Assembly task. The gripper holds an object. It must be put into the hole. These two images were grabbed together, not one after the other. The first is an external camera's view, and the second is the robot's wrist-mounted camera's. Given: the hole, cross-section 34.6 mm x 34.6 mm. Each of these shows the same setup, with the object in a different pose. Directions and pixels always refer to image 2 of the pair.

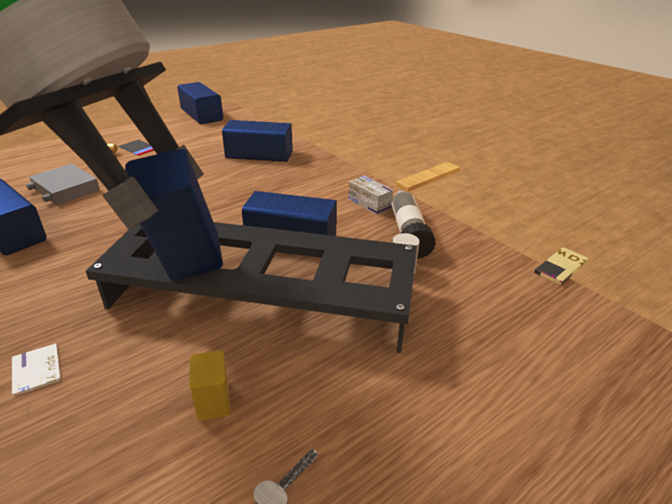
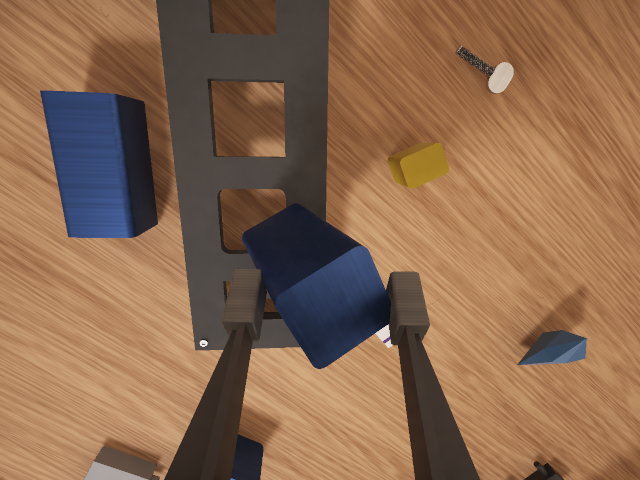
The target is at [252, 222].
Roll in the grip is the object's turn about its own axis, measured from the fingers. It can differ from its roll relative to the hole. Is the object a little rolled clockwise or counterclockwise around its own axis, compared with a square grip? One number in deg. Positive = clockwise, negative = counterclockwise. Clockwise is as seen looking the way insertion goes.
-26
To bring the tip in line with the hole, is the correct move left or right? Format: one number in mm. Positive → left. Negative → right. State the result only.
+19
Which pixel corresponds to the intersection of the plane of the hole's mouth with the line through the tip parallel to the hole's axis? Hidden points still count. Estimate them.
[285, 241]

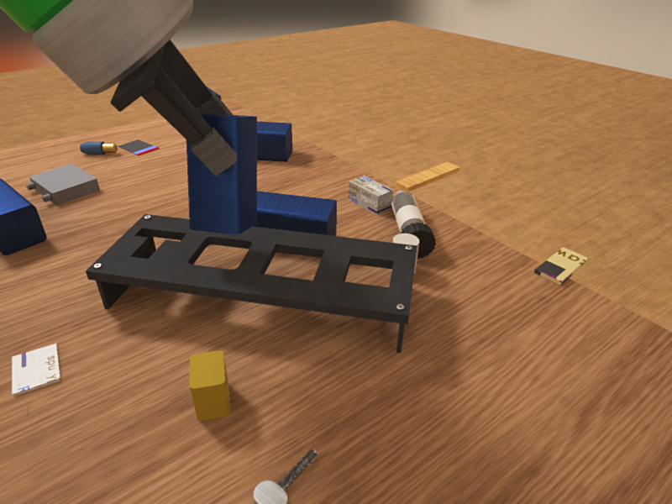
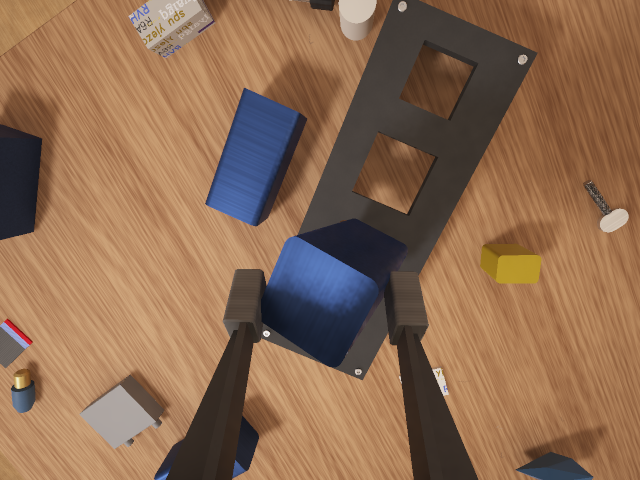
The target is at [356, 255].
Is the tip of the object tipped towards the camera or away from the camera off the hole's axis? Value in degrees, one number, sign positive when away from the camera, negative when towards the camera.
+7
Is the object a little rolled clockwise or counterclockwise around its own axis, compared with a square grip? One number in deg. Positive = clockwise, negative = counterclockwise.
+24
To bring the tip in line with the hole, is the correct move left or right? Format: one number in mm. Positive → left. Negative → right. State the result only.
+5
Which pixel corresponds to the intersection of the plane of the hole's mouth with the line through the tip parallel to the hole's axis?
[363, 247]

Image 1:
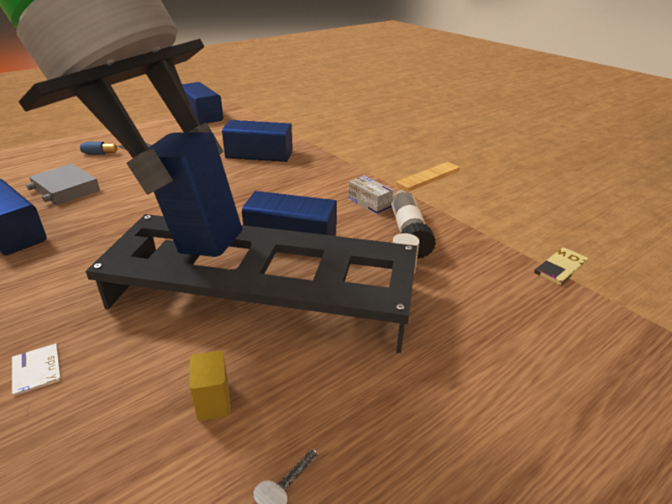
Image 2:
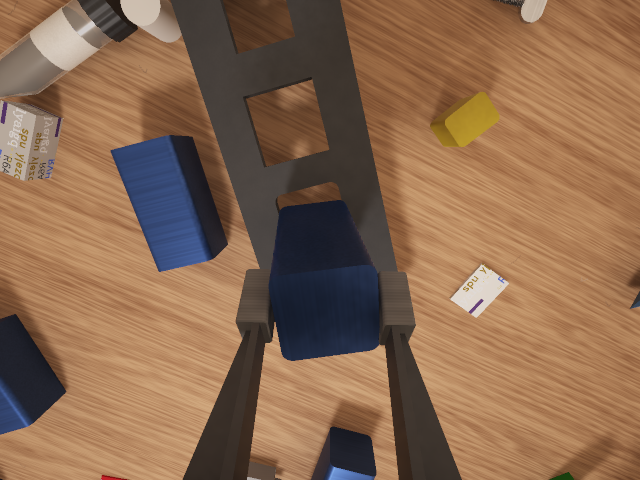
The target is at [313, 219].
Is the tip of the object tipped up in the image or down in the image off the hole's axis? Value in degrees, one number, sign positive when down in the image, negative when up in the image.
-8
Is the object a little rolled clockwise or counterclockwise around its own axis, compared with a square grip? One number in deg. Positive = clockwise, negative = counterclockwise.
-6
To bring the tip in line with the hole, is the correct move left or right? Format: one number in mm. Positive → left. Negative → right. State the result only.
+2
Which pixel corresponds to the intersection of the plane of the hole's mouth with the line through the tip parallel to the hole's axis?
[316, 230]

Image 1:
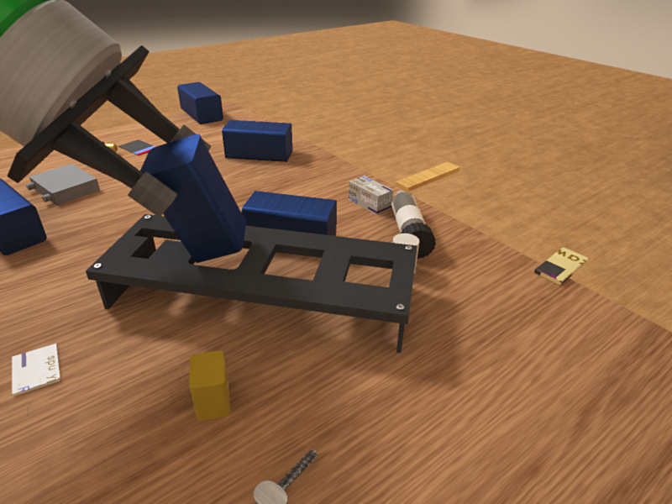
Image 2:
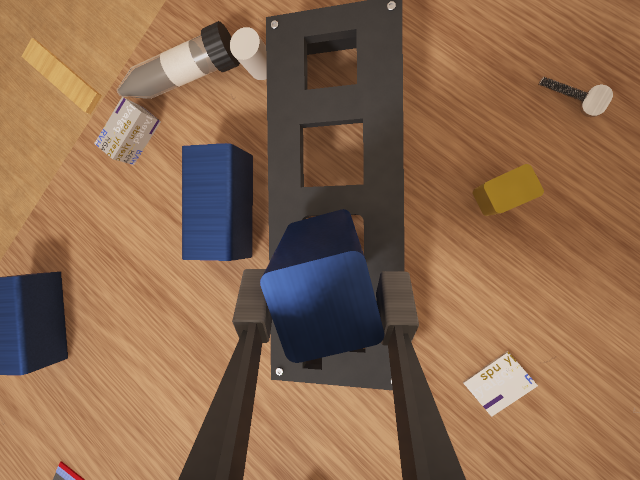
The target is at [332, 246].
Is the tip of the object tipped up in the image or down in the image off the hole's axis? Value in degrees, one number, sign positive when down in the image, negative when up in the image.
-15
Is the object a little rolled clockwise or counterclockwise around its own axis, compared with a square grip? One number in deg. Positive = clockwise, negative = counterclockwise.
-16
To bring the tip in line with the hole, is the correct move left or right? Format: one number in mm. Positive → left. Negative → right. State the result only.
-2
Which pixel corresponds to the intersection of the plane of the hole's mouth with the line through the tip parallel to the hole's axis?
[328, 246]

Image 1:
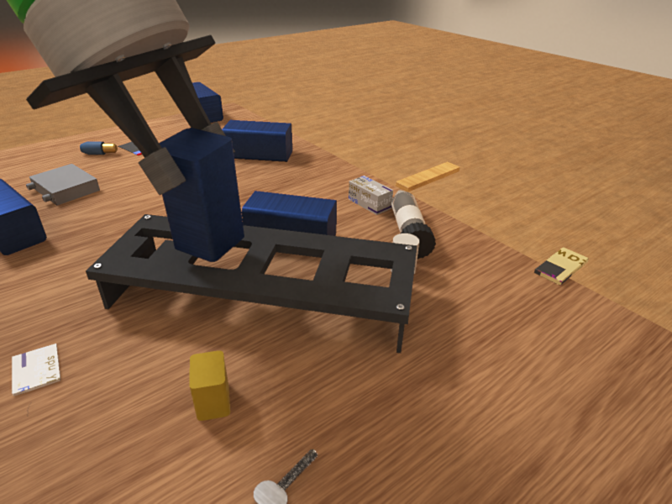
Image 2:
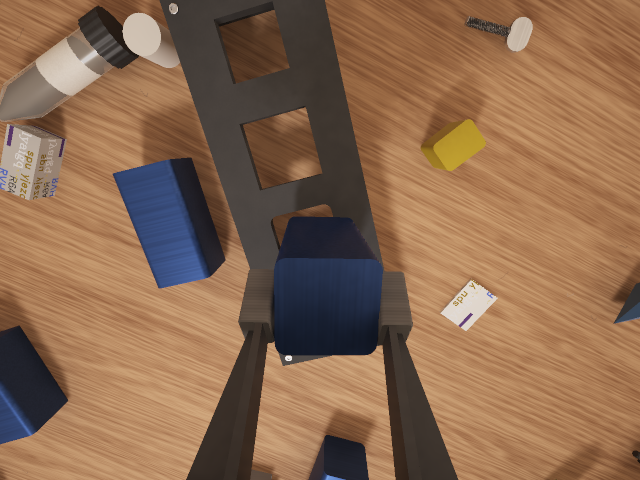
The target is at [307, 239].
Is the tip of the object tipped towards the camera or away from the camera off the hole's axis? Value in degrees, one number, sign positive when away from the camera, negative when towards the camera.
+2
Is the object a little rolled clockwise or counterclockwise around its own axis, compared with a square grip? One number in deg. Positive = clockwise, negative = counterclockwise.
+1
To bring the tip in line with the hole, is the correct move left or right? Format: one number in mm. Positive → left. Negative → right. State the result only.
+8
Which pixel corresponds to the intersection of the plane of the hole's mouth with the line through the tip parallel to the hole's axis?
[320, 242]
